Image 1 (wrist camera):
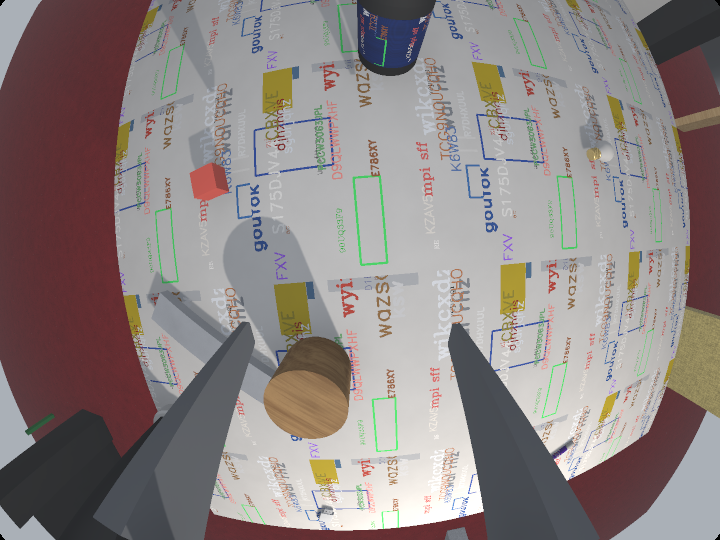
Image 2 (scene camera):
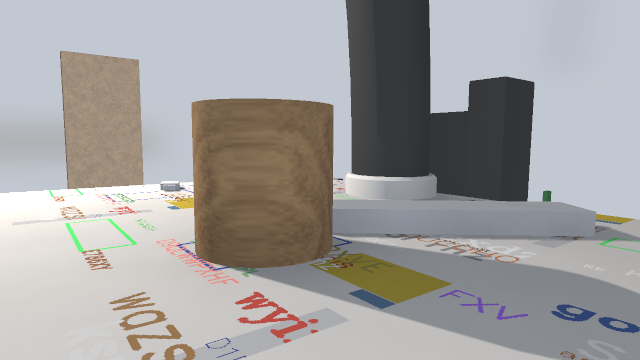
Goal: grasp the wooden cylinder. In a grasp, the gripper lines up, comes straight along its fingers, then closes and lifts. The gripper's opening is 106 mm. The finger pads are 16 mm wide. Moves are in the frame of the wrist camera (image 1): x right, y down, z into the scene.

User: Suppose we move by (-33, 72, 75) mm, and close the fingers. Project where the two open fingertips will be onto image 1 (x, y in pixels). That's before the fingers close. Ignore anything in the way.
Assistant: (255, 390) and (377, 396)

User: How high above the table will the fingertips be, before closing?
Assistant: 46 mm

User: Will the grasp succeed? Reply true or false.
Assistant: true

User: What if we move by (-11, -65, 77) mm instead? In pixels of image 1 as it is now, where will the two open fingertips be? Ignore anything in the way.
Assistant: (274, 231) and (406, 230)

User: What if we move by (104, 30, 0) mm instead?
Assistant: (442, 384) and (582, 363)
